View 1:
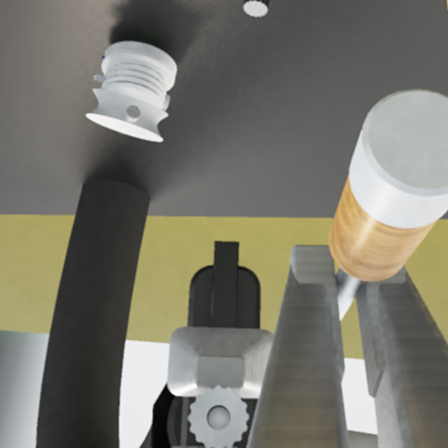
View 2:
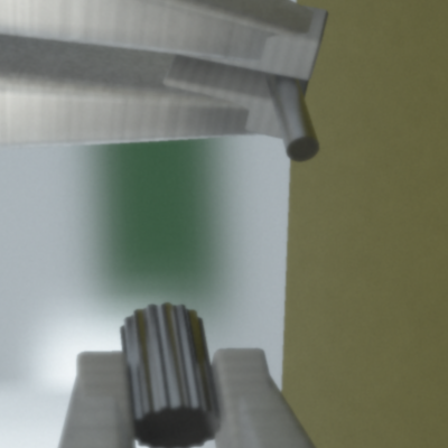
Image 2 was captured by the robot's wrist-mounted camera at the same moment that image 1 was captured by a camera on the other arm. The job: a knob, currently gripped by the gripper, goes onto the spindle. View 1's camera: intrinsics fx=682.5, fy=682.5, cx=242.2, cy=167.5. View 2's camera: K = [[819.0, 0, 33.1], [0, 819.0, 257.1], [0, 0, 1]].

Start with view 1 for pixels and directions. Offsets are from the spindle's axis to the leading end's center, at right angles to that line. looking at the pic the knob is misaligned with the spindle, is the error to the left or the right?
to the left
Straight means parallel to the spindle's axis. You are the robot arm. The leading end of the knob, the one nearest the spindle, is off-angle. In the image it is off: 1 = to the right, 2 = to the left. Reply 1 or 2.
1
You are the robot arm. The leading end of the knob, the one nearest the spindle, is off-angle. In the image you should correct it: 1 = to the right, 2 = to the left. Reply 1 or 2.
2
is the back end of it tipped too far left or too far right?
left
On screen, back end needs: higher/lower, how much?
Lower, 3°
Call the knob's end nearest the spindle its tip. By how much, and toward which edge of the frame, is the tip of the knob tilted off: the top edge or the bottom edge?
3° toward the bottom edge
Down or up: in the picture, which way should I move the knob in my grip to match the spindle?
up
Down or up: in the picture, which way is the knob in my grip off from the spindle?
down
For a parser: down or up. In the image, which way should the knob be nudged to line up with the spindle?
up
